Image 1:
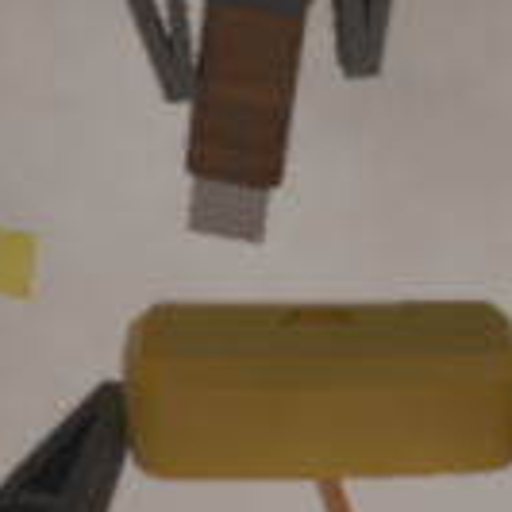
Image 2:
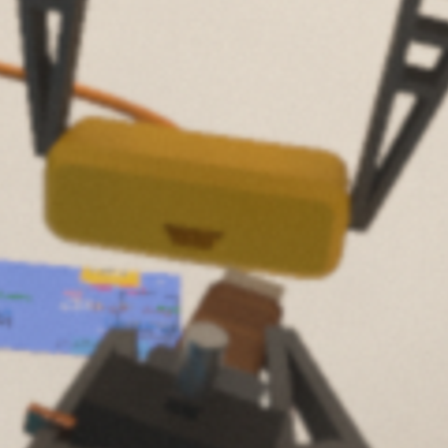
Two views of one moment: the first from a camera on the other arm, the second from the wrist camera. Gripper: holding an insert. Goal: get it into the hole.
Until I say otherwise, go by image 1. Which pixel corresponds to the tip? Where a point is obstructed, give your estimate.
(227, 233)
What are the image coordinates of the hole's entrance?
(318, 316)
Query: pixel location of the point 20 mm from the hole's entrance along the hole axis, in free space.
(321, 162)
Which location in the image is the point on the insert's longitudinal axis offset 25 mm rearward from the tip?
(253, 24)
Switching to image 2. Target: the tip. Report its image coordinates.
(254, 284)
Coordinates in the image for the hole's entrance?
(192, 237)
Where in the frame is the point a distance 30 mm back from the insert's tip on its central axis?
(200, 397)
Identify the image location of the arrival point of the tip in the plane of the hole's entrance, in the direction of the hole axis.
(261, 251)
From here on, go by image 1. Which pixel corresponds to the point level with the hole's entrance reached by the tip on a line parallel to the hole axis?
(229, 313)
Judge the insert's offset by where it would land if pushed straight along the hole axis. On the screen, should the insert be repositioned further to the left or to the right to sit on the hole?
It should be repositioned further to the right.
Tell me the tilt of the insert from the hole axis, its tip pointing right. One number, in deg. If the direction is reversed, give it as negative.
-7.0
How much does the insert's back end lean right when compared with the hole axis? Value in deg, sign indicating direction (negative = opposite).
7.0
